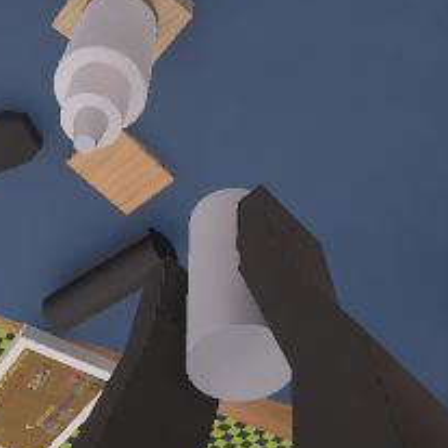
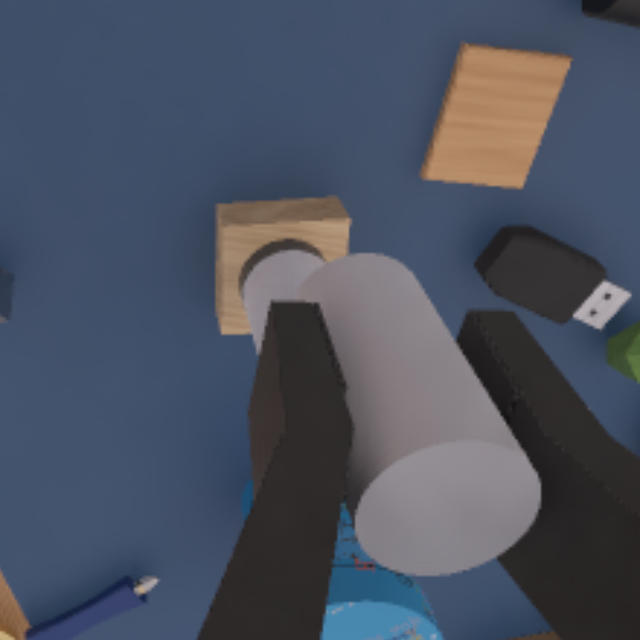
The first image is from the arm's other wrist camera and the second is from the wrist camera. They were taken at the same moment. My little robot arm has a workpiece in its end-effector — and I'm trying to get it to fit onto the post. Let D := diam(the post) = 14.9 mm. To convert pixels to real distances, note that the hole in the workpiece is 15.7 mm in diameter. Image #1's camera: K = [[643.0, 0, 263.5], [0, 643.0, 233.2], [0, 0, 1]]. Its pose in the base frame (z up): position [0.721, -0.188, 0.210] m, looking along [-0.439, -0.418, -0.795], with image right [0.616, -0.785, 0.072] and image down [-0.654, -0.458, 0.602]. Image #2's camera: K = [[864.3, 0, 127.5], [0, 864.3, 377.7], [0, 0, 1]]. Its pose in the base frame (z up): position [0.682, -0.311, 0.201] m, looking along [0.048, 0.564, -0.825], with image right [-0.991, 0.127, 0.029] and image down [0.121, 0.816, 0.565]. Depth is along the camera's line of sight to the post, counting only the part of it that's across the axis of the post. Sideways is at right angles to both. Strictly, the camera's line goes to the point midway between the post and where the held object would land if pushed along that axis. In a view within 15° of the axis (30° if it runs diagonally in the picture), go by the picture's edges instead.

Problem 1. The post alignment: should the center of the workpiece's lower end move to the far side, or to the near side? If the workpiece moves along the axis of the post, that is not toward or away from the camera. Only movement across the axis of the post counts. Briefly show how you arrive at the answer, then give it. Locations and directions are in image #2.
Image #2: leading end at [354, 312], post at [361, 486]
Image #1: leading end at [233, 224], post at [84, 144]
Let g be the gap along the axis, d the offset away from image #2's camera, and s the offset to the right in image #2
s ≈ 9.4 mm
In image #2 it looks -24.1 mm out along the axis: 0.7 g + 0.71 d - 0.03 s = -24.1
In image #1 it looks 36.0 mm across the axis (right is positive): -1.0 d + 0.07 s = 36.0
Solving: g = 1.8 mm, d = -35.3 mm
Final answer: Far side
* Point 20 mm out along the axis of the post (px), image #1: [68, 198]
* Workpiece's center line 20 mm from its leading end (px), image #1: [236, 281]
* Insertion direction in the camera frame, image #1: [-0.07, -0.60, 0.80]
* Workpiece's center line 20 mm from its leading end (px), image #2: [391, 391]
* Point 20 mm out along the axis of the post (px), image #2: [394, 572]
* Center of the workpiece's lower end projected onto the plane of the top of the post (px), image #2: [351, 305]
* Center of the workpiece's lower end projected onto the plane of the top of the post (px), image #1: [232, 218]
